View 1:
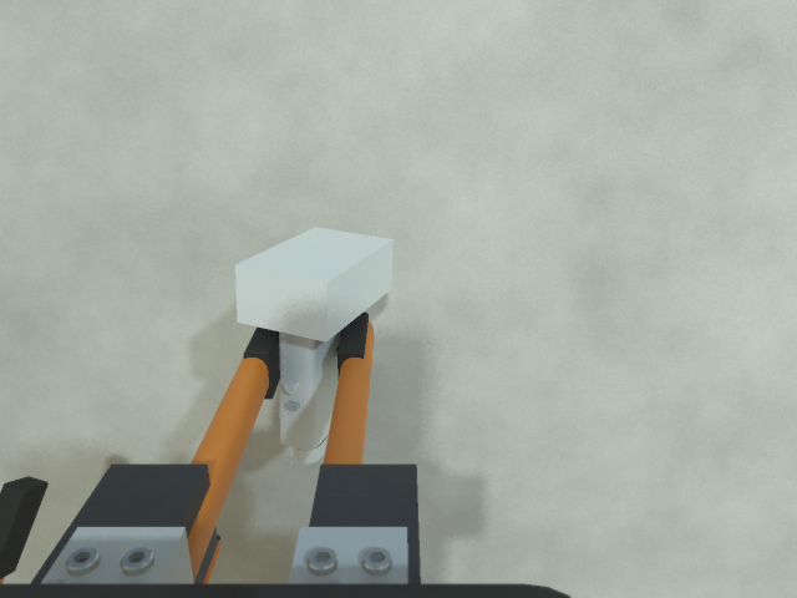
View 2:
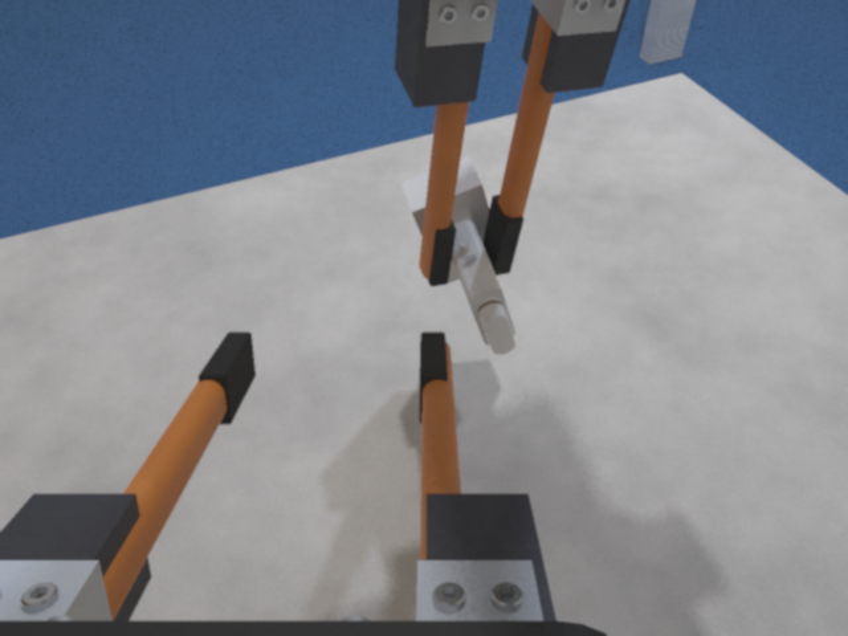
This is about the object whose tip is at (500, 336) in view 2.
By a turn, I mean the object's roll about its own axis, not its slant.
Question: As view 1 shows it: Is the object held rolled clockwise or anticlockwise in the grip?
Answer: clockwise

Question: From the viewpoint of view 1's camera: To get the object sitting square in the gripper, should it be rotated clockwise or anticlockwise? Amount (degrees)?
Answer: 21 deg anticlockwise

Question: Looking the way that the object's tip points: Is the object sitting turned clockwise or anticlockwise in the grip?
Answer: clockwise

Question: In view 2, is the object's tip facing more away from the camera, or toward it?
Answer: toward
